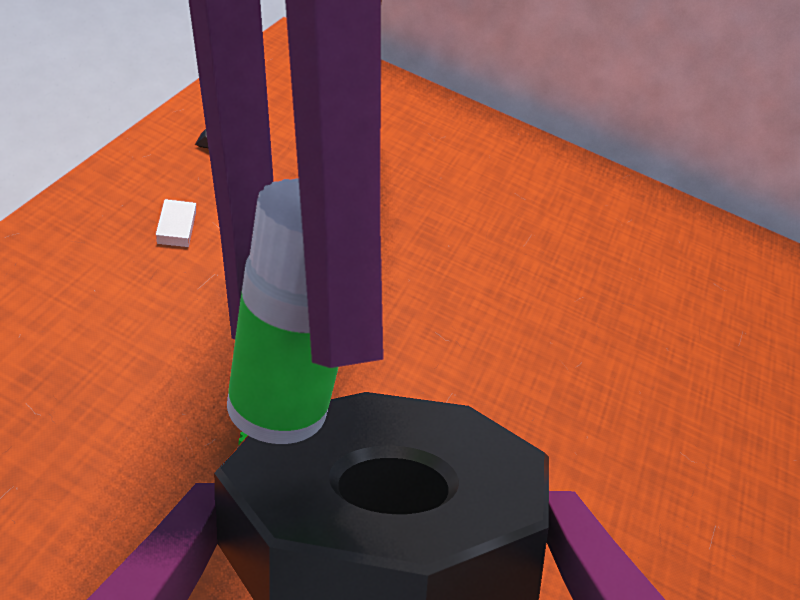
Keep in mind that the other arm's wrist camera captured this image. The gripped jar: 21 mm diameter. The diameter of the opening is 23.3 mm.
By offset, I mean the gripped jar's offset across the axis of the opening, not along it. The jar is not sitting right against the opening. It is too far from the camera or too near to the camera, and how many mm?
Too far from the camera, by 8.4 mm.
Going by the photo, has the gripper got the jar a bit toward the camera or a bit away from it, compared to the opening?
A bit away from the camera, 8.4 mm.
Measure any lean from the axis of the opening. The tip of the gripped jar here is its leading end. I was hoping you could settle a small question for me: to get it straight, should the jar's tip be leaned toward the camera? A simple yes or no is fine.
Yes
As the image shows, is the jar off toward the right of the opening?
No
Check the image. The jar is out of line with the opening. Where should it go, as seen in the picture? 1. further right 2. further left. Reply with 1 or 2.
1
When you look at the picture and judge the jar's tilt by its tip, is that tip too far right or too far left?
The tip is too far left.
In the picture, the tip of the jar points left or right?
left
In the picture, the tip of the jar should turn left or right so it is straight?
right
